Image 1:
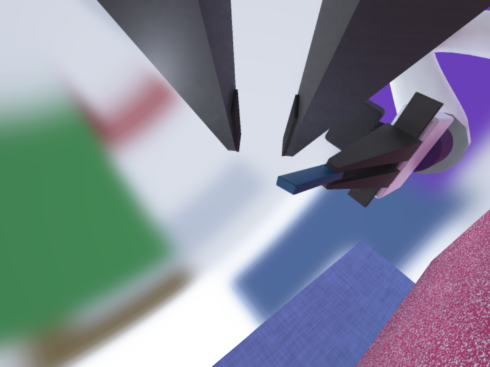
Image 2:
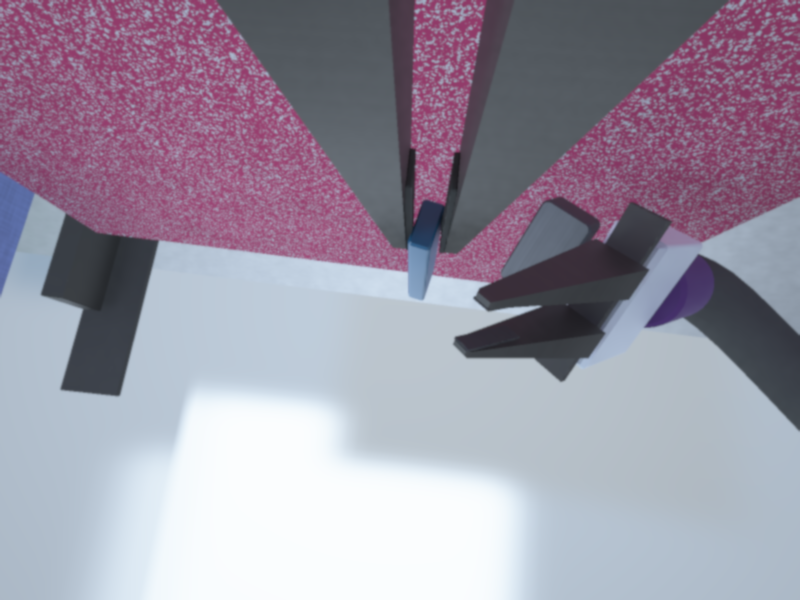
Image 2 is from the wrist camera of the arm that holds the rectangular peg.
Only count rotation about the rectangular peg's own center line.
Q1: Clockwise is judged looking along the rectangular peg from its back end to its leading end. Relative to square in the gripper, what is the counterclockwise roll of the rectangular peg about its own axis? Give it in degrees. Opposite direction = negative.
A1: -12
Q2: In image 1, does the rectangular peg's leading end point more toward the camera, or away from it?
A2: toward
